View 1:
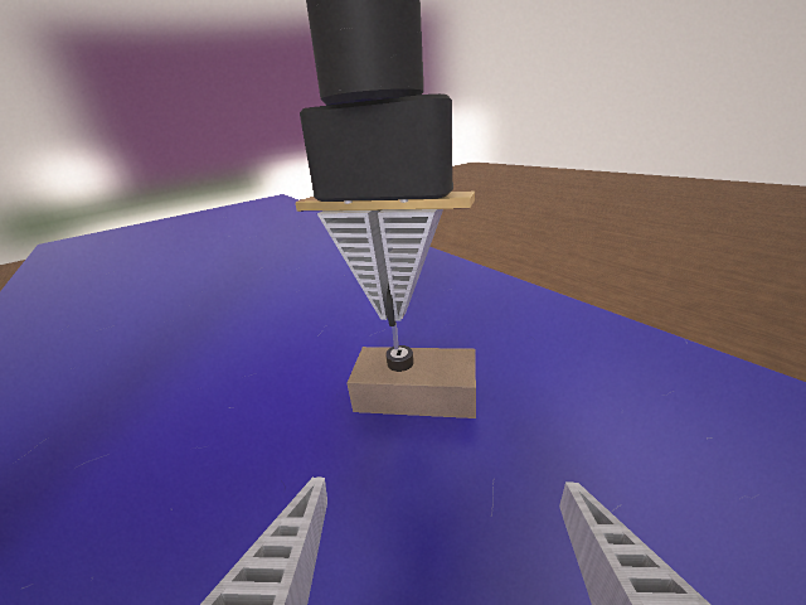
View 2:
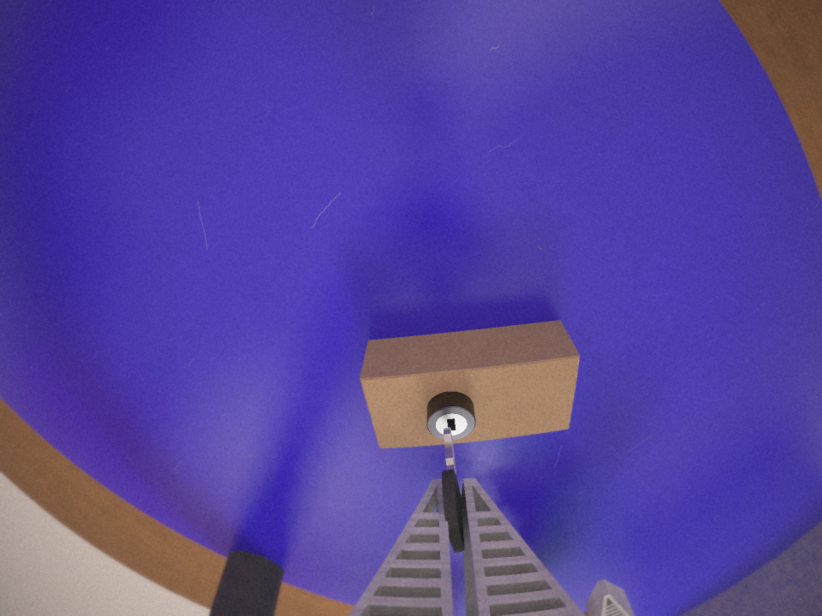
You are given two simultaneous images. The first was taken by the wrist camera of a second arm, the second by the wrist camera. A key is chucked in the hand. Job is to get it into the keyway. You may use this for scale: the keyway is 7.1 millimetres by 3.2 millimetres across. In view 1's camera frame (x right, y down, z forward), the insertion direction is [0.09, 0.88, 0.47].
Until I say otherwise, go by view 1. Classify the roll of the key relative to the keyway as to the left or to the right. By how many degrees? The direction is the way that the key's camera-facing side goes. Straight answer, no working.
right, 5°
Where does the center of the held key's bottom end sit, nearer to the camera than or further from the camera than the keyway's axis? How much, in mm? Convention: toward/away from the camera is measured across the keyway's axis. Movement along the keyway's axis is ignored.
further, 0.5 mm
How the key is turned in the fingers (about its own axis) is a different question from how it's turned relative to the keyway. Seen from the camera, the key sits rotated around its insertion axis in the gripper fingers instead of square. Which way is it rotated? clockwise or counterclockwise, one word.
counterclockwise
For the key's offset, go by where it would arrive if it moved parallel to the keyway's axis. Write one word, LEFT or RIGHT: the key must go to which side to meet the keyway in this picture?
RIGHT
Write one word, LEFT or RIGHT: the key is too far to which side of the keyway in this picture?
LEFT
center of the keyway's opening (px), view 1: (399, 352)
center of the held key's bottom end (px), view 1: (396, 349)
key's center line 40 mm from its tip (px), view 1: (391, 301)
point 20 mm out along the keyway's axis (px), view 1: (396, 329)
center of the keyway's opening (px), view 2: (451, 424)
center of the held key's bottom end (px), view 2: (447, 429)
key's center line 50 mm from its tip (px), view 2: (457, 543)
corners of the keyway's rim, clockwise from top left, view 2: (446, 419), (454, 418), (455, 430), (448, 431)
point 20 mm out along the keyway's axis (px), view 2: (453, 463)
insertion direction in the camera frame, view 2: [0.03, -0.47, 0.88]
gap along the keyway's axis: 2.4 mm
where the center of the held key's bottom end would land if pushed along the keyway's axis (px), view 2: (447, 424)
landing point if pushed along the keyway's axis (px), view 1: (397, 352)
